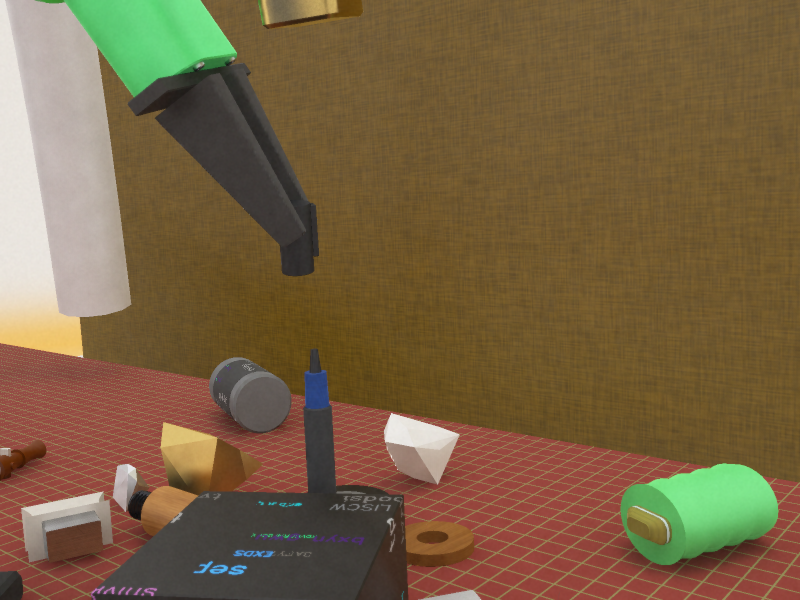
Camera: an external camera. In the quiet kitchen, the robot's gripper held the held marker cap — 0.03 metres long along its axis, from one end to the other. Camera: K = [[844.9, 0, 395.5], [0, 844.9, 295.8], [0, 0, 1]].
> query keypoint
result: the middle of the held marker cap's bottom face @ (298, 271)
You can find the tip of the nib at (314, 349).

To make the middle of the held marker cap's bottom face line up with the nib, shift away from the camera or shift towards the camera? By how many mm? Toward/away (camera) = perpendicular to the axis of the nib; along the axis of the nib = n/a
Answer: Unclear from this view: somewhere between 7.0 mm towards and 3.0 mm away. A closer look or another angle would help.

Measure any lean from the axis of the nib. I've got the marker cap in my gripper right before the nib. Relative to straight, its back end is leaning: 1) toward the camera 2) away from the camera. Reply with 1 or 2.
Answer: 1

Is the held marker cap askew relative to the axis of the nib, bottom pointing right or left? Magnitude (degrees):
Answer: right, 0.7°

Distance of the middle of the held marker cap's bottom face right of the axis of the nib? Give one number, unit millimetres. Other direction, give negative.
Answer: -5.0

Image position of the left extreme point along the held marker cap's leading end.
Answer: (281, 272)

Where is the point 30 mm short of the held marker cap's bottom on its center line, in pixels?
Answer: (293, 204)

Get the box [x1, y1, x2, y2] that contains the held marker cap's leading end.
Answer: [281, 267, 314, 276]

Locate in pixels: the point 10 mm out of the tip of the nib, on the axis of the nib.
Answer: (312, 326)

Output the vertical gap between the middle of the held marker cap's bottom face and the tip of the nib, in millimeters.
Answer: 34.6 mm

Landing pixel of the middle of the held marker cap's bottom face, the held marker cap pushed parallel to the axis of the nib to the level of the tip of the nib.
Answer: (302, 349)
